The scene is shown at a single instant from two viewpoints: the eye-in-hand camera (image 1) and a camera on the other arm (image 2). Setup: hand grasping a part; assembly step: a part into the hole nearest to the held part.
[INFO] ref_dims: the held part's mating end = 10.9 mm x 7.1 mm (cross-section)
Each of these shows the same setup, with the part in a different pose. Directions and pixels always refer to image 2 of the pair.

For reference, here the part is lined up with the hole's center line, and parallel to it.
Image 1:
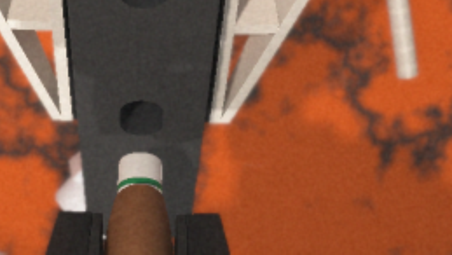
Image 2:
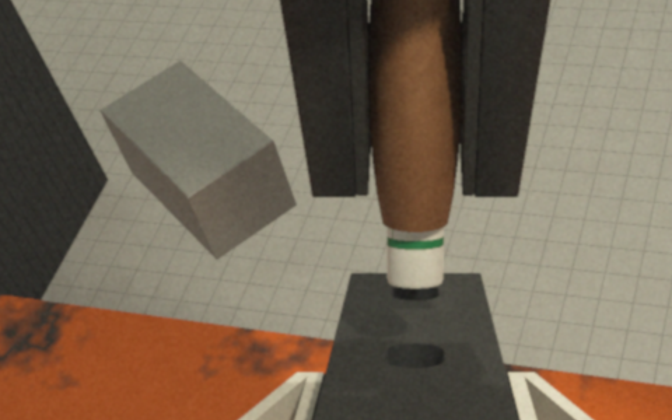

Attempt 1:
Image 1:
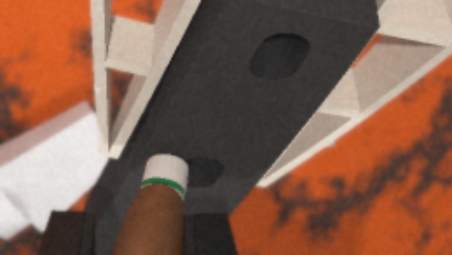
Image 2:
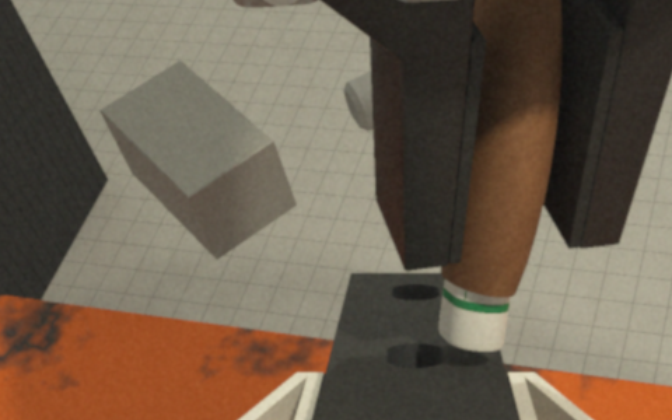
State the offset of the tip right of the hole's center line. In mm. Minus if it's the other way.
7
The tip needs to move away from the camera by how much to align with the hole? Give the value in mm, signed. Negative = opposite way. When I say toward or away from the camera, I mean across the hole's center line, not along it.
4
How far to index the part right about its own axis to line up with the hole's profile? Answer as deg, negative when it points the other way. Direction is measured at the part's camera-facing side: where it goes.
-15
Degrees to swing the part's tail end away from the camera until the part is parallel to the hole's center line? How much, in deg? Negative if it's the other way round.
-1
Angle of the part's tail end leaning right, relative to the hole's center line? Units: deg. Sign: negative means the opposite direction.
7
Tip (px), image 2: (470, 339)
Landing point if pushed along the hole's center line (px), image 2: (469, 364)

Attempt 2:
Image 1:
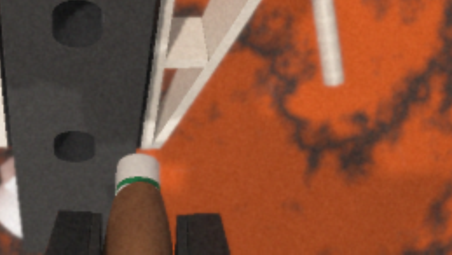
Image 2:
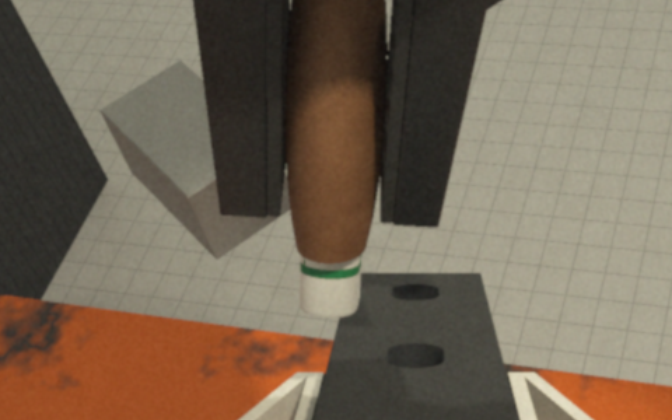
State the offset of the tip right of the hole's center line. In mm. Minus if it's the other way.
-11
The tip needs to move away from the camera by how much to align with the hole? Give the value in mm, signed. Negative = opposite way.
6
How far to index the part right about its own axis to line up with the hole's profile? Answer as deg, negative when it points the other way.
1
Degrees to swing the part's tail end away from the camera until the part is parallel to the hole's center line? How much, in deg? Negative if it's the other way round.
5
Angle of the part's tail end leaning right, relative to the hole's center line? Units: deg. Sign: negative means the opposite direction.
3
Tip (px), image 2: (329, 303)
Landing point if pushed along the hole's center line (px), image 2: (331, 369)

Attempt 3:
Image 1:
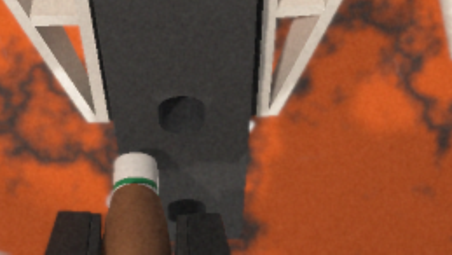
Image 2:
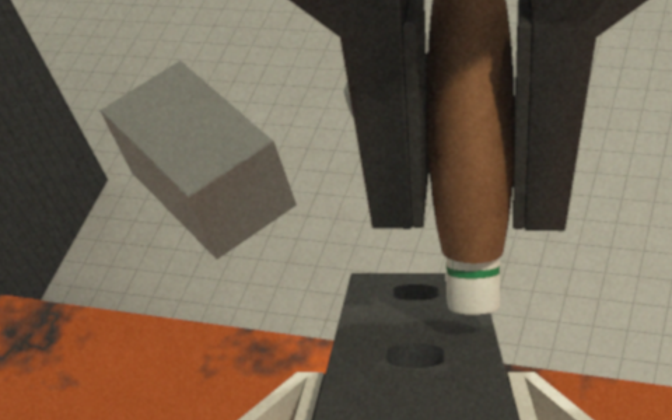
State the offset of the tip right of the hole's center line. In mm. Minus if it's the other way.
8
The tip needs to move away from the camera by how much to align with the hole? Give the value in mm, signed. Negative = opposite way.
-10
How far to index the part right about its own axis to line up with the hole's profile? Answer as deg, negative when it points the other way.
-1
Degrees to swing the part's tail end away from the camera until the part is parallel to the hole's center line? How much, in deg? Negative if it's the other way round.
1
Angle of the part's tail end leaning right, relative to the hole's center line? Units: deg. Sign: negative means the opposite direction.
-2
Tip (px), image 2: (473, 304)
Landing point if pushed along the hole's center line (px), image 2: (472, 336)
